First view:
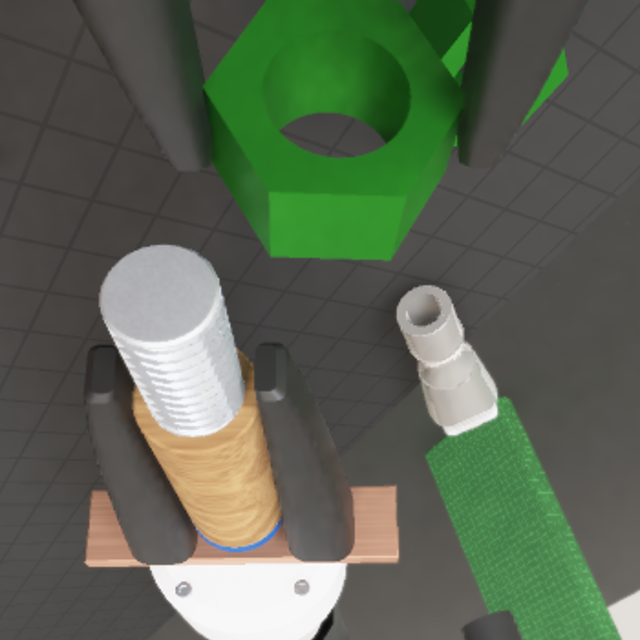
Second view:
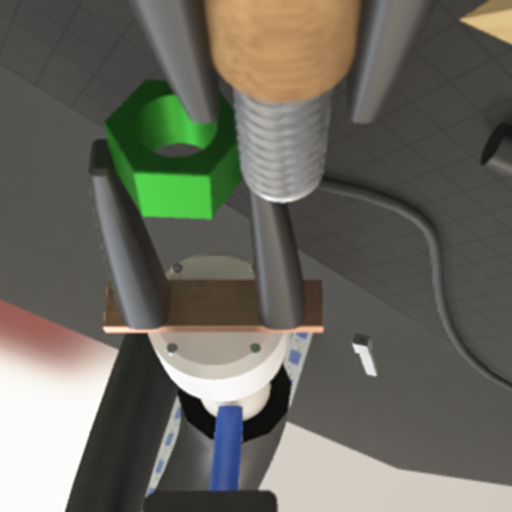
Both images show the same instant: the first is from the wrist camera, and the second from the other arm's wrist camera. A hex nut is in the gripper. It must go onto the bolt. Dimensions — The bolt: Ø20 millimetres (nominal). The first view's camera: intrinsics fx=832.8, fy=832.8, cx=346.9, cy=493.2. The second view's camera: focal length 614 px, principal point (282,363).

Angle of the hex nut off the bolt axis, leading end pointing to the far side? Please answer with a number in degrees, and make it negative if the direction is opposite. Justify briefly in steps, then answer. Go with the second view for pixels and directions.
Leading end at (176,125)
10 mm back along its center line: (179,153)
If it were straight, that would be at (182,150)
The difference has a component of 2.8 px to the near side
At about 3.08 px/mm, that's 2.8 / 3.08 = 0.9 mm
Its back end leans asin(0.9 / 10) = 5° that way, so its leading end points to the far side
=> 5

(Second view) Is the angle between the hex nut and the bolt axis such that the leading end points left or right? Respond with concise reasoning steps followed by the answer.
Leading end at (176,125)
10 mm back along its center line: (179,153)
If it were straight, that would be at (182,150)
The difference has a component of 3.2 px left
At about 3.69 px/mm, that's 3.2 / 3.69 = 0.9 mm
Its back end leans asin(0.9 / 10) = 5° that way, so its leading end points right
=> Right

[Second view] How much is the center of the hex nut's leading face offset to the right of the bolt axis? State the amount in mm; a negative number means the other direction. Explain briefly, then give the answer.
Leading end at (176,125), bolt at (282,167)
Gap along the axis ≈ 7.1 mm
Pushed straight on, it lands at (171,105)
Its miss has a component of 102.5 px left
Scale that way ≈ 4.14 px/mm
Offset = 102.5 / 4.14 = 24.8 mm
=> -24.8

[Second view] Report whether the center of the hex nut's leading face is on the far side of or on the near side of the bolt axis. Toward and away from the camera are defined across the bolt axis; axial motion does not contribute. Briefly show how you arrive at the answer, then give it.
The second view: leading end at (176,125), bolt at (282,167)
The first view: leading end at (329,168), bolt at (159,292)
Let g be the gap along the axis, d the offset away from the second view's camera, and s the offset to the right in the second view
s ≈ -24.8 mm
In the second view it looks -10.3 mm out along the axis: 0.59 g - 0.8 d - 0.11 s = -10.3
In the first view it looks 9.9 mm out along the axis: 0.58 g + 0.72 d + 0.39 s = 9.9
Solving: g = 7.1 mm, d = 21.5 mm
=> Far side
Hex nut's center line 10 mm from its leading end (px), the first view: (333,126)
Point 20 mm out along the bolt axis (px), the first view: (128,209)
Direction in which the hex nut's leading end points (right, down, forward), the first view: [-0.08, 0.24, 0.97]
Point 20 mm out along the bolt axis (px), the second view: (282,213)
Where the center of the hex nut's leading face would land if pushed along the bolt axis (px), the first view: (330,198)
